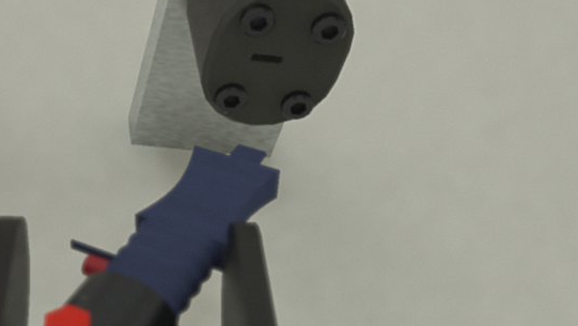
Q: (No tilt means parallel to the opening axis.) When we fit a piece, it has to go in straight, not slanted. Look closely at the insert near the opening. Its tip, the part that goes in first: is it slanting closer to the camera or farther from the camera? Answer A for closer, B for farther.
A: B
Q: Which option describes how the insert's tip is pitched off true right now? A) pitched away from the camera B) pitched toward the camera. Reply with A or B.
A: A
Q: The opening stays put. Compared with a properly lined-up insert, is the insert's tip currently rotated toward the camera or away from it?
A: The tip is rotated 18° away from the camera.
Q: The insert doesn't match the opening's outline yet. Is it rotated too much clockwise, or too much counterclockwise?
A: It's rotated too much counterclockwise.
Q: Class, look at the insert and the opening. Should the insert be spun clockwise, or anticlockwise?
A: clockwise
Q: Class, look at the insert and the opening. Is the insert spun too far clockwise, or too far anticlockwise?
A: anticlockwise
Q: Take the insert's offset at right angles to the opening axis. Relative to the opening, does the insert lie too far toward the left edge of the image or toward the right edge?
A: It lies too far toward the left edge.
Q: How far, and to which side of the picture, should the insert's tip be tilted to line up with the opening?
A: 29° to the left
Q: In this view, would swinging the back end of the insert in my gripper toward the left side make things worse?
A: Yes
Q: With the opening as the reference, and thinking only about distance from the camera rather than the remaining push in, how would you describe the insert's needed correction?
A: Closer to the camera
